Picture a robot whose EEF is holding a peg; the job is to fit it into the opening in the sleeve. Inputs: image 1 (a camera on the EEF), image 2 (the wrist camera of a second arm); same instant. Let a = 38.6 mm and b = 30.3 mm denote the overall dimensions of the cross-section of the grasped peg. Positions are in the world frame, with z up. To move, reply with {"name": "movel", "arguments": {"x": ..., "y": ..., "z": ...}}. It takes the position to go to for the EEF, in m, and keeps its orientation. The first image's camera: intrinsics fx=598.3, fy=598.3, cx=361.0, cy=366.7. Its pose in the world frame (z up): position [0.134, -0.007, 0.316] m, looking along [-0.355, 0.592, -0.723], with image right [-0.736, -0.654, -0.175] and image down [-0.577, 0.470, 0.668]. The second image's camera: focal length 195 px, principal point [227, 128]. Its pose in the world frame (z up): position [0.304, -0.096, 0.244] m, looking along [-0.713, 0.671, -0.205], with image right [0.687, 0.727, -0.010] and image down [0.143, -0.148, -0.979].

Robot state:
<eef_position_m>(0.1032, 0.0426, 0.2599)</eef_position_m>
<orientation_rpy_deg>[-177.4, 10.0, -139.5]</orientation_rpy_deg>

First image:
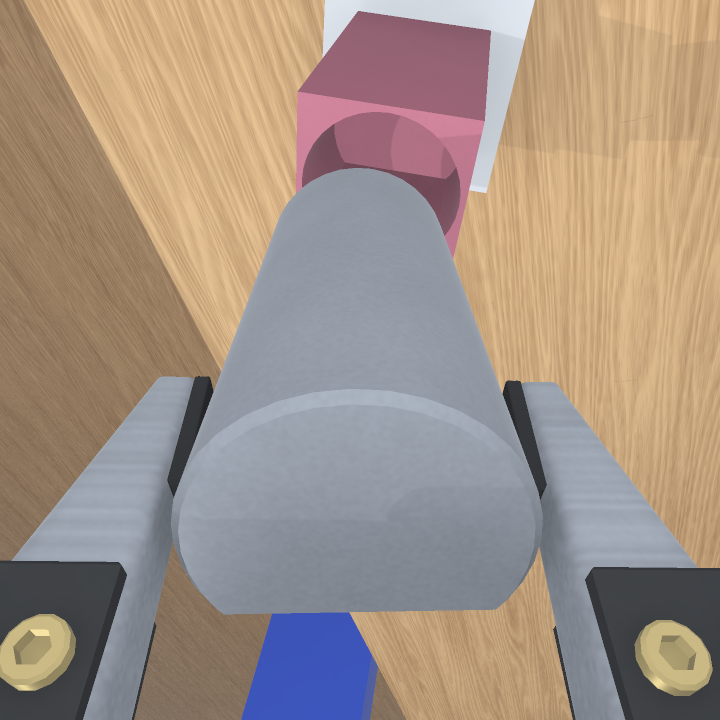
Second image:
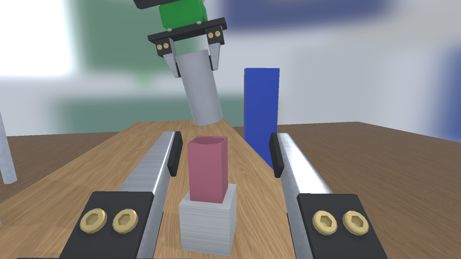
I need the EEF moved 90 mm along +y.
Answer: {"name": "movel", "arguments": {"x": 0.1032, "y": 0.1326, "z": 0.2599}}

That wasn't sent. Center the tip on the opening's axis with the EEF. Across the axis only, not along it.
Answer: {"name": "movel", "arguments": {"x": 0.1038, "y": 0.0408, "z": 0.2599}}
